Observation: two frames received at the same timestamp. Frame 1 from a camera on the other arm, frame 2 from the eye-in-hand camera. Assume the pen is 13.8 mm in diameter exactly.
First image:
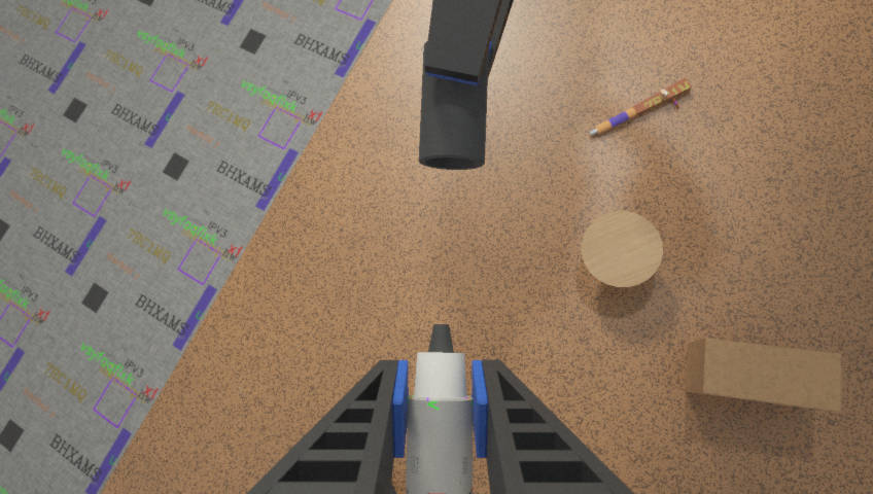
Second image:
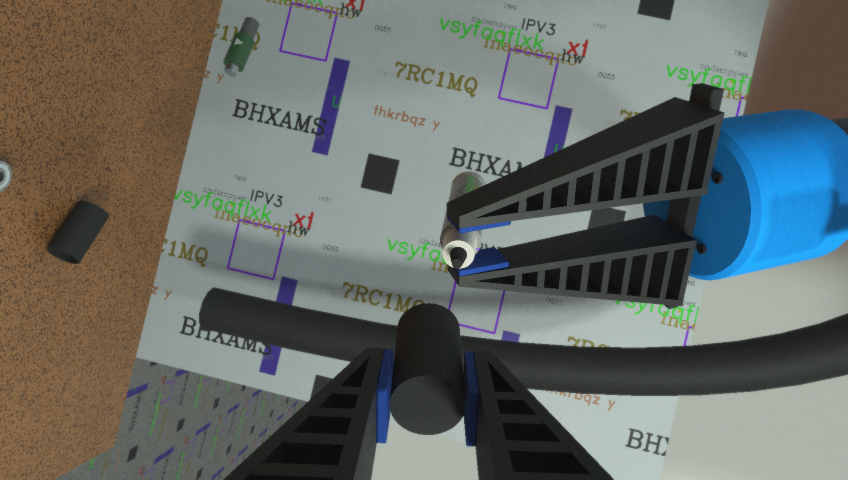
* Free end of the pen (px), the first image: (441, 324)
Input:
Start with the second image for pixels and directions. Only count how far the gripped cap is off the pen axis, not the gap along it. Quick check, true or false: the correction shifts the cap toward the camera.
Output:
False
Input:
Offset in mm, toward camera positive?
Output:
1.4 mm
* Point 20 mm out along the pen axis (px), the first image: (442, 250)
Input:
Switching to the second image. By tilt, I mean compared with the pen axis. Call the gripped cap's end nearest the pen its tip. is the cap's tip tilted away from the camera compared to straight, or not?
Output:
yes
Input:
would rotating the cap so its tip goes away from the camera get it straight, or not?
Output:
no
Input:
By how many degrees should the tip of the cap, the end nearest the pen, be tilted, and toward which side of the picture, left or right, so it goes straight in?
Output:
6° to the right
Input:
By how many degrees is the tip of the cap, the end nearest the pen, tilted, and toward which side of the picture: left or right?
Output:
6° to the left
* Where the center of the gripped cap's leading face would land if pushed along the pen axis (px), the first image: (449, 325)
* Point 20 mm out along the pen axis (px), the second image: (452, 291)
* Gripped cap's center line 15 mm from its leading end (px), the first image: (453, 112)
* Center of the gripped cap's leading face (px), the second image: (428, 329)
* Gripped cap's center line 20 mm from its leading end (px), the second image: (428, 370)
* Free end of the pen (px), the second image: (457, 263)
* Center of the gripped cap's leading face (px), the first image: (451, 163)
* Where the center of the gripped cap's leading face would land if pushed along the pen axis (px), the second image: (443, 257)
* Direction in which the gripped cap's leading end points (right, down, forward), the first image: [-0.04, 1.00, -0.07]
